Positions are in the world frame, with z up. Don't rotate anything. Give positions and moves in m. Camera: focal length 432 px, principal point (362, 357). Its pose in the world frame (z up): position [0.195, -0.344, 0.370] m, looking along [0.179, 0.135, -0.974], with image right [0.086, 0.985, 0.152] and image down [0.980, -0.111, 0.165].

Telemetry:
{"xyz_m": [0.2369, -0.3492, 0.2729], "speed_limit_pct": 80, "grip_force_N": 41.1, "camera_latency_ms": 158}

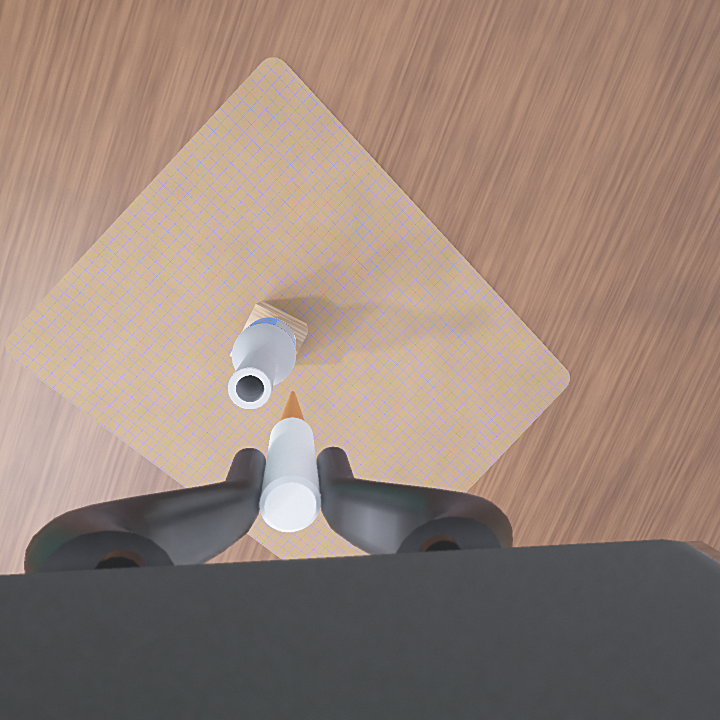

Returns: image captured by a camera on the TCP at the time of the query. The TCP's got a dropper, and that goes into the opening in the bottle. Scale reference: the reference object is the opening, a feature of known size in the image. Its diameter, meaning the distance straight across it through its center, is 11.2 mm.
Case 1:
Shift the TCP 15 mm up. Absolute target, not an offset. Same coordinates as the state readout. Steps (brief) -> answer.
Now at [0.2369, -0.3492, 0.2729]
Move by [0.0000, 0.0000, 0.0150]
x: 0.2369 + 0.0000 = 0.2369
y: -0.3492 + 0.0000 = -0.3492
z: 0.2729 + 0.0150 = 0.2879
So: [0.2369, -0.3492, 0.2879]
